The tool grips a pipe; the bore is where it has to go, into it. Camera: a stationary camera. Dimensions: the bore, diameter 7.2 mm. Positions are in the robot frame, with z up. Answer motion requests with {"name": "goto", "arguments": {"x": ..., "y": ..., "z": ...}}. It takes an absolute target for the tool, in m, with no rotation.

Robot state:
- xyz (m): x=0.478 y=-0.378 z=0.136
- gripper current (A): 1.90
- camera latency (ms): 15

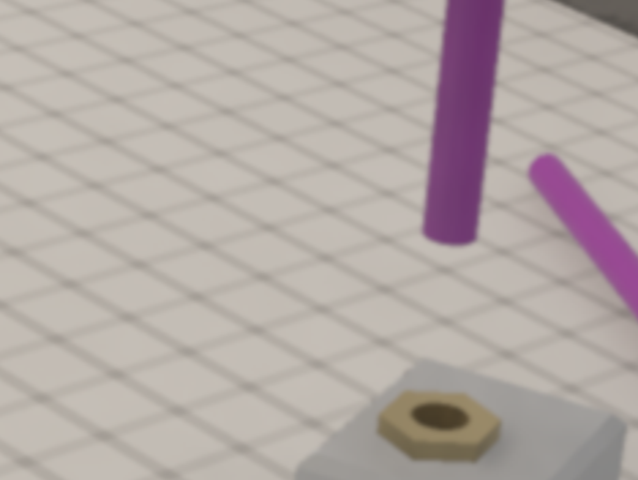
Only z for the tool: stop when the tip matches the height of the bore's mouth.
{"name": "goto", "arguments": {"x": 0.478, "y": -0.378, "z": 0.112}}
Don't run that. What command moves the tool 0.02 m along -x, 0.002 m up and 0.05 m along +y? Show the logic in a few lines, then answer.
Now at x=0.478 y=-0.378 z=0.136
Move by x=-0.020 y=0.050 z=0.002
x: 0.478 - 0.020 = 0.458
y: -0.378 + 0.050 = -0.328
z: 0.136 + 0.002 = 0.138
Answer: {"name": "goto", "arguments": {"x": 0.458, "y": -0.328, "z": 0.138}}
